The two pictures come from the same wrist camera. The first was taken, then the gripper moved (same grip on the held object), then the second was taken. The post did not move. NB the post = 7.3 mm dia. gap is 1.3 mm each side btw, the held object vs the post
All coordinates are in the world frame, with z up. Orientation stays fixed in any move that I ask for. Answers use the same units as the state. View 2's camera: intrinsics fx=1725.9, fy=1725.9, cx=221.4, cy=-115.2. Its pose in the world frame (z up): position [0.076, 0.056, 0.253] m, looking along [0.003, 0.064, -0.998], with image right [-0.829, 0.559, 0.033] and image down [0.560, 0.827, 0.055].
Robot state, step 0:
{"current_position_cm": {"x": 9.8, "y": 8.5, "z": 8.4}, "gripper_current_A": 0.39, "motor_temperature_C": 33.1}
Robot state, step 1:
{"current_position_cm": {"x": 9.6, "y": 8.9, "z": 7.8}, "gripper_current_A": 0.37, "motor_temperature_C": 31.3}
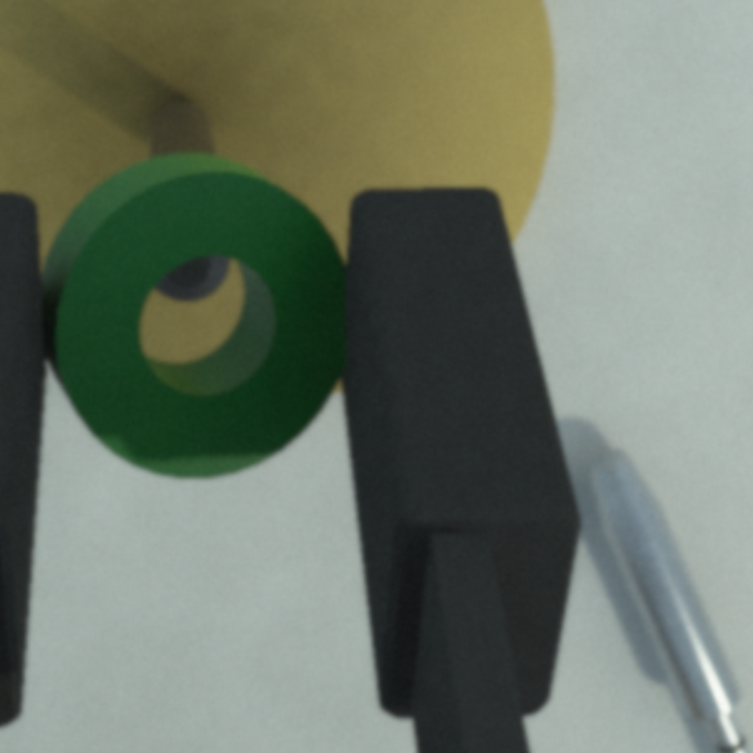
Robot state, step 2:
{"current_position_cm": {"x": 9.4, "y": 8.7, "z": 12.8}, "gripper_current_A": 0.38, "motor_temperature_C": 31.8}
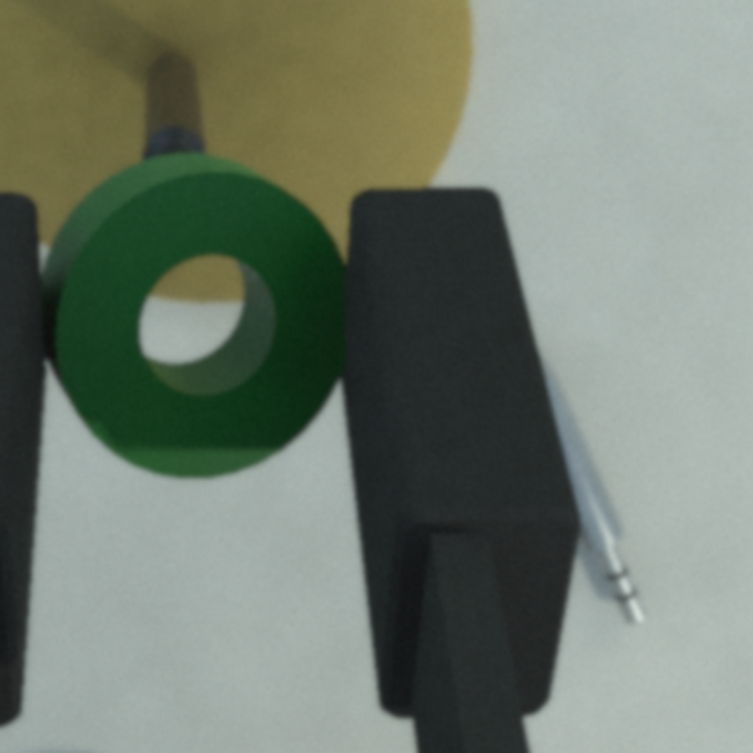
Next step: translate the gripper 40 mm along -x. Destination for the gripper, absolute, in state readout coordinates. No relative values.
{"x": 5.4, "y": 8.7, "z": 12.8}

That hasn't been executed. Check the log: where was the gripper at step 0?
{"x": 9.8, "y": 8.5, "z": 8.4}

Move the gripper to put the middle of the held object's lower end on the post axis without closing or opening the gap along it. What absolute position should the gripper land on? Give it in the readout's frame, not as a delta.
{"x": 9.6, "y": 9.0, "z": 12.8}
